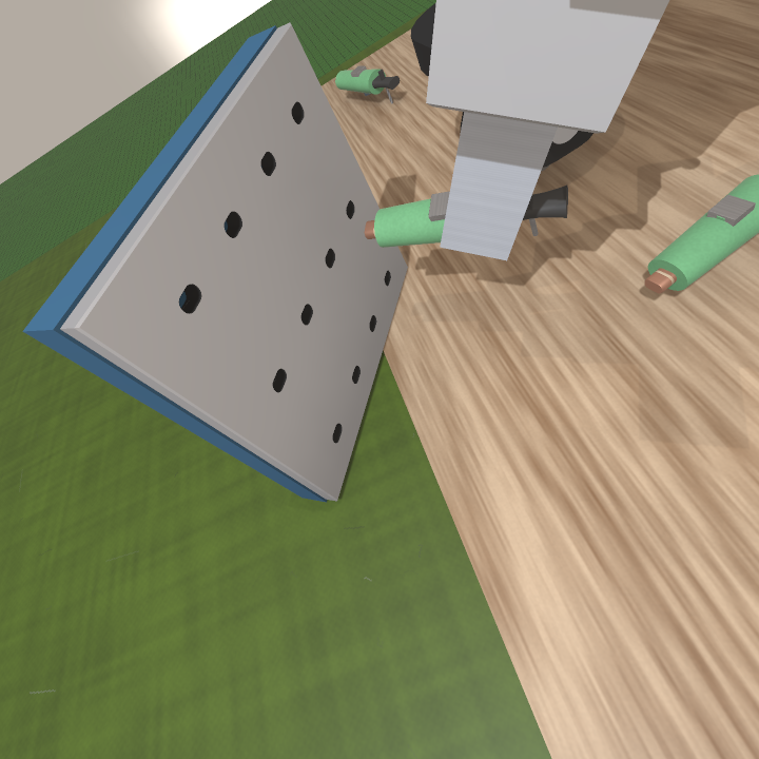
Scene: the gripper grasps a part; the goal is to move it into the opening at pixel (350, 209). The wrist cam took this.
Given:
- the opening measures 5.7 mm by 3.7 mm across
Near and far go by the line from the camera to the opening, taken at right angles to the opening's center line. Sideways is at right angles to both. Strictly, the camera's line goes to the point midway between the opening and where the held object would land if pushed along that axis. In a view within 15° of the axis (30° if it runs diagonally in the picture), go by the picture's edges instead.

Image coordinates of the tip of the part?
(367, 230)
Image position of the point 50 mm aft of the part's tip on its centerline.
(549, 204)
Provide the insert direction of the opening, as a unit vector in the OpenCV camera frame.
[-0.88, -0.02, 0.47]
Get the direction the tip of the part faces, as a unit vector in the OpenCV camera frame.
[-0.88, -0.02, 0.47]
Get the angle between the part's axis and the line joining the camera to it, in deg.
62°
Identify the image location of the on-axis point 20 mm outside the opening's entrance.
(410, 198)
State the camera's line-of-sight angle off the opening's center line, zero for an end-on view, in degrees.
61°
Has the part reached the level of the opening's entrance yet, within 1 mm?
no
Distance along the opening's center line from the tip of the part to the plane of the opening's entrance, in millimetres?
7.3 mm
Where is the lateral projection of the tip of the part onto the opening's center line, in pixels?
(371, 205)
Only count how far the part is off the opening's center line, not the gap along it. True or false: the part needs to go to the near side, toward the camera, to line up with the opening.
False
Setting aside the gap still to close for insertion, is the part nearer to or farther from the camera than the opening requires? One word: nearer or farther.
nearer
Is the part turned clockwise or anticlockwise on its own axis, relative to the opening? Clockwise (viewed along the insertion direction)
anticlockwise
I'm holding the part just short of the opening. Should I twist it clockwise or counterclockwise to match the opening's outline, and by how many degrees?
Clockwise, 15 degrees.
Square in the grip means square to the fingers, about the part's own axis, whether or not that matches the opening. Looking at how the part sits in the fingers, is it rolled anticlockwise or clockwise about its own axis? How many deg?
anticlockwise, 15°
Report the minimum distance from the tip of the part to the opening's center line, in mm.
8.1 mm
